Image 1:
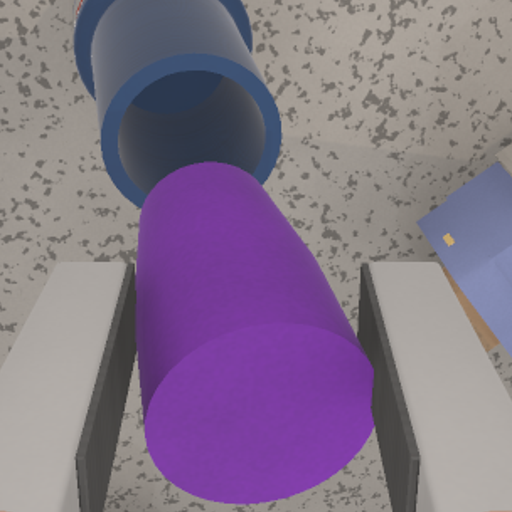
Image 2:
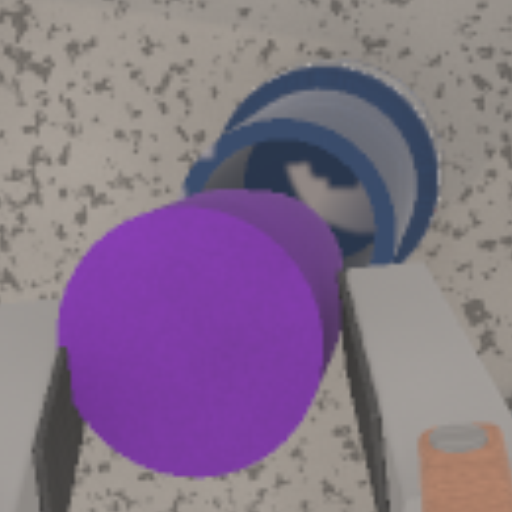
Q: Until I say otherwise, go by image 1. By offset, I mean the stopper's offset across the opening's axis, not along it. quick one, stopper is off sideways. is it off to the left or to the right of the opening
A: to the left
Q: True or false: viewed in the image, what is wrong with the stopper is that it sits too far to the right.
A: False
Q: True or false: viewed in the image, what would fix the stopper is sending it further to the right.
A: True
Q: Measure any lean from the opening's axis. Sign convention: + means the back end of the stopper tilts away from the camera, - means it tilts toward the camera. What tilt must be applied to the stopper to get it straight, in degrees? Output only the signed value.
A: -2
